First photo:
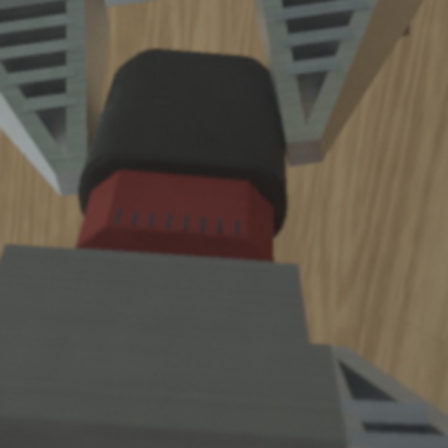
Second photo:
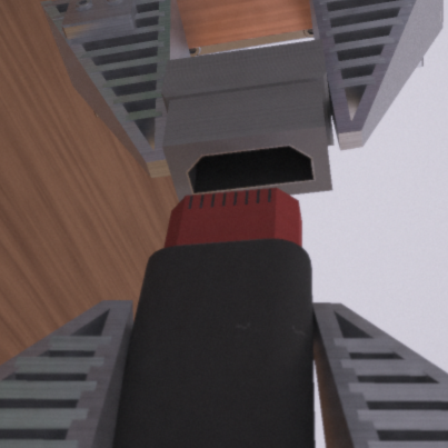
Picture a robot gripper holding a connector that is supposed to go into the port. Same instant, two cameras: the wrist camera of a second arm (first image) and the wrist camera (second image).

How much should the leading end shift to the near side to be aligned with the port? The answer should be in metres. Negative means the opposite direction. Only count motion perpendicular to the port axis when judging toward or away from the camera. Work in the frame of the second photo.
0.0002
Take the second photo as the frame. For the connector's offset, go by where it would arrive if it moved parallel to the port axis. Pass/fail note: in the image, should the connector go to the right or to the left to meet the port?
To the right
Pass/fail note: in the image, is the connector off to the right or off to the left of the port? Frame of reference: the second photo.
Off to the left
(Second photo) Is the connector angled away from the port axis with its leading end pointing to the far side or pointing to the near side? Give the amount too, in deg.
1° to the far side
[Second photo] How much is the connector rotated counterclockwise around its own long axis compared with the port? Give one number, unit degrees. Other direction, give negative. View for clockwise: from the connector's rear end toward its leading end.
0
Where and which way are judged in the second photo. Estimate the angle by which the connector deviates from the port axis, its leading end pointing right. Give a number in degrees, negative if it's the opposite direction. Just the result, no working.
3
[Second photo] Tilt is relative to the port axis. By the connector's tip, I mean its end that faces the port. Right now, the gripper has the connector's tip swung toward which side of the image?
Right
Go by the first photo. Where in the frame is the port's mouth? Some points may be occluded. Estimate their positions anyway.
[147, 317]
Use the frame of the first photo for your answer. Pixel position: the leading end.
[173, 263]
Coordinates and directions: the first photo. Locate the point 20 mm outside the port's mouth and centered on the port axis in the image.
[156, 225]
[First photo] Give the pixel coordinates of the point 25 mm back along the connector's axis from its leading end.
[187, 166]
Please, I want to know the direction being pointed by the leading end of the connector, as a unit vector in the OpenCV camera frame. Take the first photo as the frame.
[-0.08, 0.43, -0.90]
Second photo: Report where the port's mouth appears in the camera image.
[249, 169]
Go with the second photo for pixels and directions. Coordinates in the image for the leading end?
[235, 208]
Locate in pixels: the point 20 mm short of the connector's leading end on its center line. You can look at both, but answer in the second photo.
[226, 293]
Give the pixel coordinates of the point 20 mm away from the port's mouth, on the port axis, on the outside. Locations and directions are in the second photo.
[248, 244]
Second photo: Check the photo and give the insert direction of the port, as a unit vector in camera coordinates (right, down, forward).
[0.02, -0.65, 0.76]
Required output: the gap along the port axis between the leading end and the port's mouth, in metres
0.0109
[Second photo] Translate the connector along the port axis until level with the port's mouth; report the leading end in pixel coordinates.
[236, 169]
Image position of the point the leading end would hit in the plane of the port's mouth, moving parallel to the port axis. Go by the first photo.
[170, 316]
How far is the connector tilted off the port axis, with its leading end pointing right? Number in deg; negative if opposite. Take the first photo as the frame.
-2
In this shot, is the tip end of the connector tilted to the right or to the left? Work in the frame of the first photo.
It's tilted to the left.
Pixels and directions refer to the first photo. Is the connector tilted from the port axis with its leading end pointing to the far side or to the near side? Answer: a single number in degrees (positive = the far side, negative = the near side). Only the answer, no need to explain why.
1
